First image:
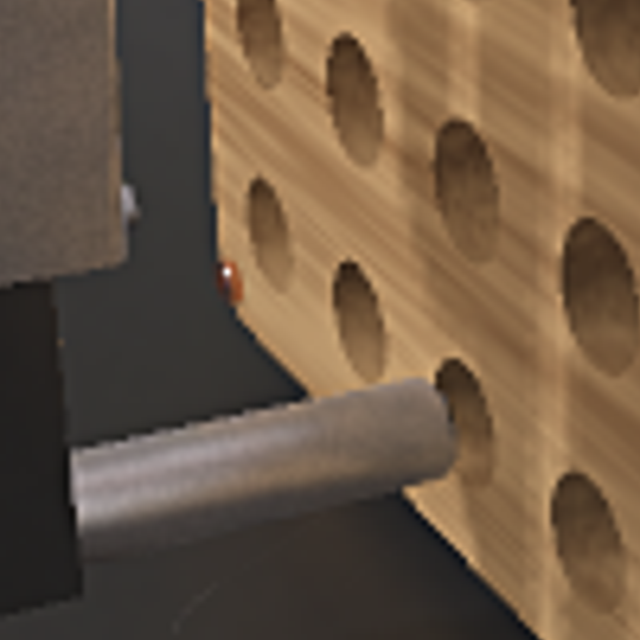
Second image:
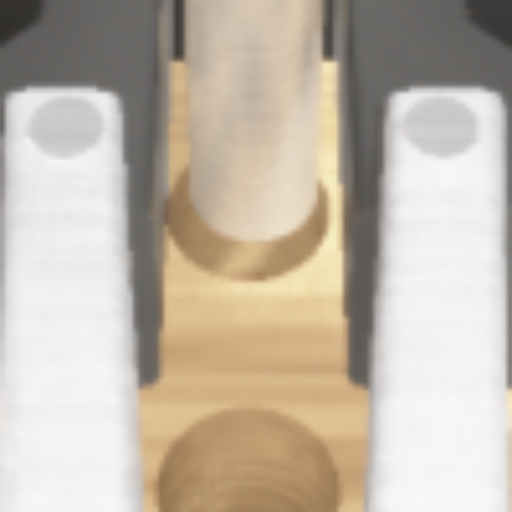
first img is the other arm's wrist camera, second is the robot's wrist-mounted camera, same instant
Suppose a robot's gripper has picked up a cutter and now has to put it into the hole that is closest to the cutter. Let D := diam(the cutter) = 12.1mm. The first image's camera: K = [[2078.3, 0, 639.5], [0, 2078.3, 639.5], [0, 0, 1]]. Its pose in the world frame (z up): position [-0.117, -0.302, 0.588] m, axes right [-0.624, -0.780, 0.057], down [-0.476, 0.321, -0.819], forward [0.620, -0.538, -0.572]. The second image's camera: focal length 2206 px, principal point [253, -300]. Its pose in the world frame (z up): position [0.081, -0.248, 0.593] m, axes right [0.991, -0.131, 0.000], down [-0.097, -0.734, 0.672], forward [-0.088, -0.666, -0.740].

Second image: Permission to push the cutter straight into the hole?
Yes. It's lined up and straight, so guide it straight in.
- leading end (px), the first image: [439, 426]
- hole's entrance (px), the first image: [464, 424]
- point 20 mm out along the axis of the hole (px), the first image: [303, 461]
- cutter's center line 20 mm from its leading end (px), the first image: [277, 463]
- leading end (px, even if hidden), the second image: [254, 194]
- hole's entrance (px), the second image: [248, 210]
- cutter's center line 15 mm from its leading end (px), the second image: [254, 95]
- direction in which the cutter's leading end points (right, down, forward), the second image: [0.00, 0.74, 0.67]
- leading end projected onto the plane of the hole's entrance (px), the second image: [254, 212]
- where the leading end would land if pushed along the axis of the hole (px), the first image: [462, 420]

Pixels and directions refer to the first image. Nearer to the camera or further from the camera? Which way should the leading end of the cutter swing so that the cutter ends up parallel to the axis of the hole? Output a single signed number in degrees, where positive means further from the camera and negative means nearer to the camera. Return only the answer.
0
